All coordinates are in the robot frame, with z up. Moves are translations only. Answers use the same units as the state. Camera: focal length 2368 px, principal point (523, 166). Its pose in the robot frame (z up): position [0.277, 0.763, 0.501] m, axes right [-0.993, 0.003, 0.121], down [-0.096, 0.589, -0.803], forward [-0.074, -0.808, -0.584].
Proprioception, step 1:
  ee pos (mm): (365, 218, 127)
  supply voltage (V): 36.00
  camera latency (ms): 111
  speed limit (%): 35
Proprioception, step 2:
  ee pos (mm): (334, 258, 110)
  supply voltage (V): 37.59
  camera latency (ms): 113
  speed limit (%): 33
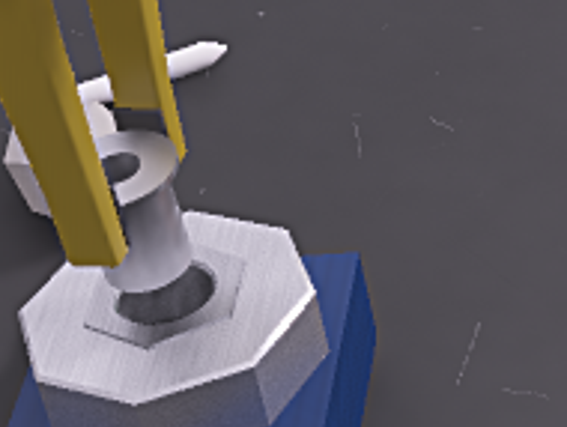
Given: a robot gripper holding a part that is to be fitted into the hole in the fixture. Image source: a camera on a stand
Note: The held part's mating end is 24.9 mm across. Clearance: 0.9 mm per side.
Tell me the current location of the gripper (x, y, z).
(334, 258, 110)

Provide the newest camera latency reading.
113 ms

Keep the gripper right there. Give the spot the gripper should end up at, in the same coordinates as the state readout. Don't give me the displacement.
(334, 258, 110)
